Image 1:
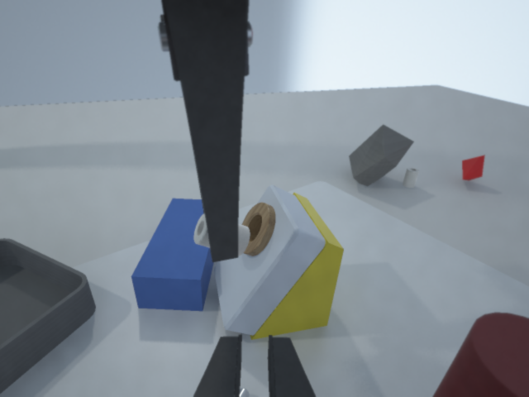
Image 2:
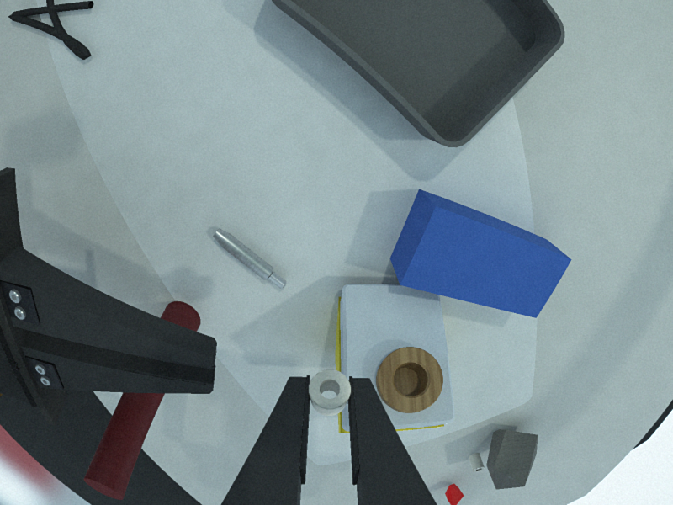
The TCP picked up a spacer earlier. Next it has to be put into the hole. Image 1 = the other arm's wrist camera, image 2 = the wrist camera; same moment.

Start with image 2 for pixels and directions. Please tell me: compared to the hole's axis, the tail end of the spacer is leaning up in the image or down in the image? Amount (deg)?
up, 2°

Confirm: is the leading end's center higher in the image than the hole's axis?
no

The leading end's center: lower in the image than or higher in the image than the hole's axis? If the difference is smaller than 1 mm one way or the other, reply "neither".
lower
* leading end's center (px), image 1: [241, 241]
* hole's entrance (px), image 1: [252, 227]
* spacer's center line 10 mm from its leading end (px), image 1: [221, 234]
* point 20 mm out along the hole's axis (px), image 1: [223, 215]
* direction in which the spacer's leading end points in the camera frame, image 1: [0.83, 0.32, 0.46]
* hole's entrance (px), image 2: [411, 378]
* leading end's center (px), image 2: [328, 398]
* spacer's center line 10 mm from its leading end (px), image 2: [329, 394]
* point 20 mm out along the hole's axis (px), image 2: [424, 369]
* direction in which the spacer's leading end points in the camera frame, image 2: [-0.03, 0.58, 0.82]
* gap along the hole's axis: 23.2 mm
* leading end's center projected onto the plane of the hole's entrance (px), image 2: [326, 404]
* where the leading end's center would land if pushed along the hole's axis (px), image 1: [282, 256]

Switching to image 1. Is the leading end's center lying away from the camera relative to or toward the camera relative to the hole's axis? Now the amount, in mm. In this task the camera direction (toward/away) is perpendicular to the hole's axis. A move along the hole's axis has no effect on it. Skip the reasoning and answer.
toward, 39.9 mm

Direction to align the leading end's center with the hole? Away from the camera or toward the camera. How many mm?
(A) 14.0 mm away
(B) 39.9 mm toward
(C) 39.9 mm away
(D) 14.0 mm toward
C
